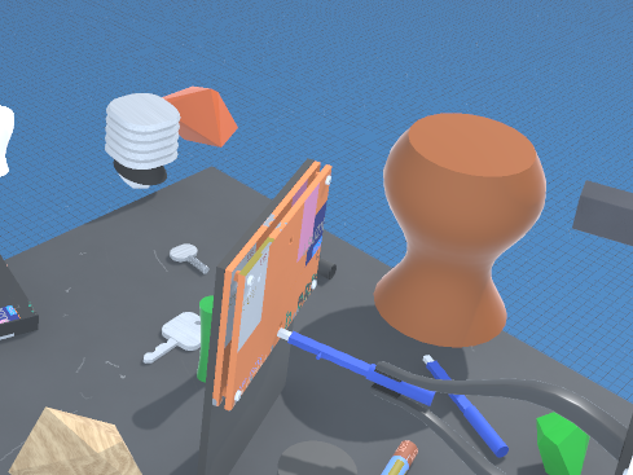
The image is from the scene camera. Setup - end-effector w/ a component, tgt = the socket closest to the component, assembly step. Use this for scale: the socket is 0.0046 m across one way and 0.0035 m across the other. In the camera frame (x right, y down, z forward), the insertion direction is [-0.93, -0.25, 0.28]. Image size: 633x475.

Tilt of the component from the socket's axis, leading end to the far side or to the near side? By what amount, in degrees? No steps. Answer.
4 degrees to the near side
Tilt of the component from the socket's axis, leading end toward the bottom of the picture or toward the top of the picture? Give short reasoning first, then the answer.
Leading end at (278, 331)
50 mm back along its center line: (370, 371)
If it were straight, that would be at (372, 363)
The difference has a component of 8.3 px toward the bottom of the picture
At about 2.07 px/mm, that's 8.3 / 2.07 = 4.0 mm
Its rear end leans asin(4.0 / 50) = 5° that way, so its leading end points toward the top of the picture
Final answer: up
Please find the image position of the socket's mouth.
(280, 325)
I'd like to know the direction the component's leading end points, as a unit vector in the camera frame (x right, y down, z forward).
[-0.91, -0.35, 0.23]
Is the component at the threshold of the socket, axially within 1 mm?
yes
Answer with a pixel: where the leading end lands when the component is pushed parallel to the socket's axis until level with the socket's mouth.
(278, 331)
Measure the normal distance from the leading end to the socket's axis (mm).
3.4
